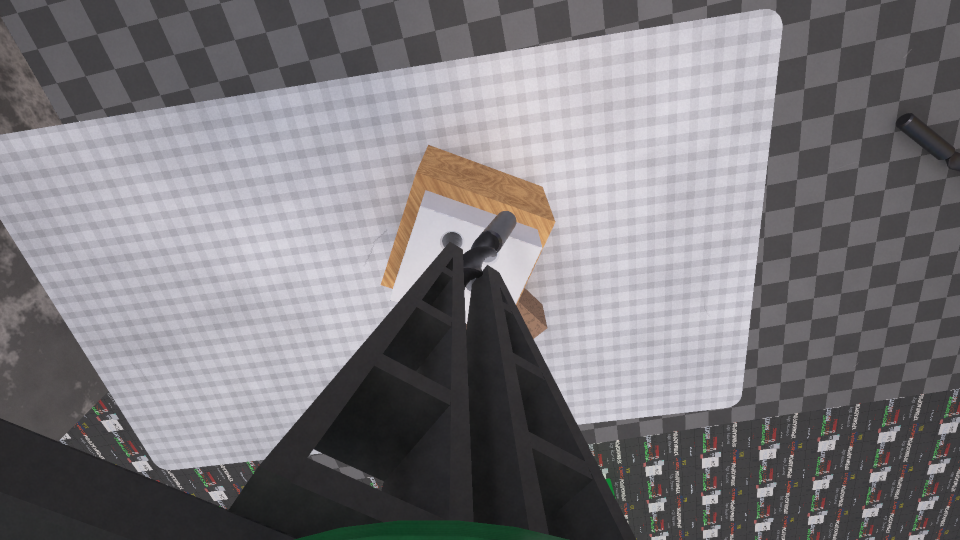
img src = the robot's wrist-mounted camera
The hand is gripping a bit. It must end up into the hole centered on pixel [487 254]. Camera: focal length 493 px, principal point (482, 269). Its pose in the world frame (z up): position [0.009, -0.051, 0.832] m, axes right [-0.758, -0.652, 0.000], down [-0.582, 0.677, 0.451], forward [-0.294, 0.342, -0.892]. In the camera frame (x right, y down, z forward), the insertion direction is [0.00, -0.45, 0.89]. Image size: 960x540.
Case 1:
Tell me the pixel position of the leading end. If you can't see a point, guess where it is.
(506, 220)
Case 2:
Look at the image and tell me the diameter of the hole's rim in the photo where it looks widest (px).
20 px
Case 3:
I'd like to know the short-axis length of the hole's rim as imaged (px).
18 px
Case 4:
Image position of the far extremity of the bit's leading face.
(506, 229)
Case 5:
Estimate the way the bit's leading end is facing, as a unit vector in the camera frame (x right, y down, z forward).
[0.21, -0.31, 0.93]
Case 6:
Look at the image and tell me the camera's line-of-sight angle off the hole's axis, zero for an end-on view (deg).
25.0°
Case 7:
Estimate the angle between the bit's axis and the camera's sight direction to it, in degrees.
15.4°
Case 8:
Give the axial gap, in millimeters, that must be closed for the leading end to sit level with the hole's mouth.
8.8 mm
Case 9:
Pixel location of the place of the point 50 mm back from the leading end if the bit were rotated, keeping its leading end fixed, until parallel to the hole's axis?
(513, 280)
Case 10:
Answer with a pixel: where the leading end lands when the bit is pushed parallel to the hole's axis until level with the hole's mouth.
(505, 213)
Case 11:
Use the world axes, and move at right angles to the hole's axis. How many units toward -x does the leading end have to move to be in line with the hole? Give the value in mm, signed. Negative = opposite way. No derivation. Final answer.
6.6
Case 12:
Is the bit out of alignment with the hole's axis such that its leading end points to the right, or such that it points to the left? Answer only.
Right
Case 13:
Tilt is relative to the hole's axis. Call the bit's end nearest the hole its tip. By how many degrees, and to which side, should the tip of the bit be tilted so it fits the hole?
11.2° to the left
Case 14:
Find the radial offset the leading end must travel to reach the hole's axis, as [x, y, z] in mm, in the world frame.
[-6.6, 18.8, 0.0]
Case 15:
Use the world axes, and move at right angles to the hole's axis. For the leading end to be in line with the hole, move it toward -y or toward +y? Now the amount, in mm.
+y, 18.8 mm
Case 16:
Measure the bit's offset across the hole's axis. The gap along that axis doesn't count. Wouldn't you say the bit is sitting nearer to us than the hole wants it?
Yes
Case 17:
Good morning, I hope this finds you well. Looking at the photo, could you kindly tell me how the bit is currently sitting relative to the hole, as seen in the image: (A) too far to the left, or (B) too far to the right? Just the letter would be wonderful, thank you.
B
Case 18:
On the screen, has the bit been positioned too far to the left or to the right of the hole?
It has been positioned too far to the right.
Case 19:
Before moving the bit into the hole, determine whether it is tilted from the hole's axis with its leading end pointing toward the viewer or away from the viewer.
Away
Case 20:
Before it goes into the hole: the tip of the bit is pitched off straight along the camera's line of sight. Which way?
Away from the lens
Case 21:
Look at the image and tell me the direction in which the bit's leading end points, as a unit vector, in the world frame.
[-0.25, -0.02, -0.97]
